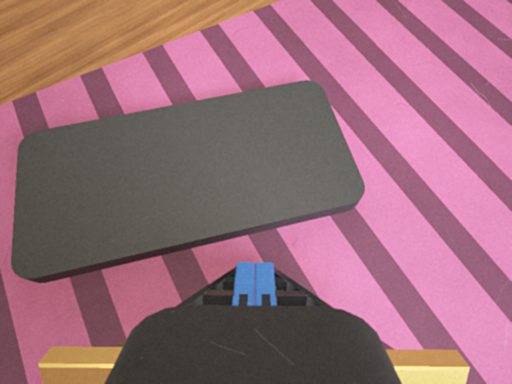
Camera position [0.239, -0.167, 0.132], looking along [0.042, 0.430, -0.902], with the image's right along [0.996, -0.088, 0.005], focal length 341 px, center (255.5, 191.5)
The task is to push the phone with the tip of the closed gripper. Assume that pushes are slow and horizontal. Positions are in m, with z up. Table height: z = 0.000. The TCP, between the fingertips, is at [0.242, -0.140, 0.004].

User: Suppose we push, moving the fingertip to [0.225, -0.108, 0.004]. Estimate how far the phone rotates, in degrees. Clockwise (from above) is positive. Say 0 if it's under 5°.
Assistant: 0
